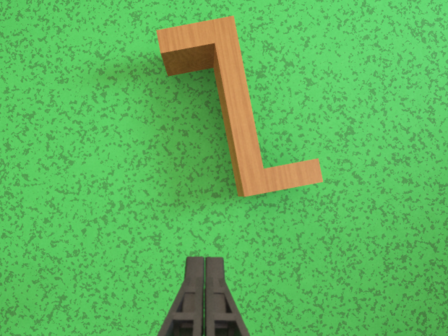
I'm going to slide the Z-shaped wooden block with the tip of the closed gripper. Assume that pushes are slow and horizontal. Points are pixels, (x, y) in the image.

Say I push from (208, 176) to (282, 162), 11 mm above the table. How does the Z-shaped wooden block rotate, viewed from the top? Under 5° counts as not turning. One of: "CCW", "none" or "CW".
CCW
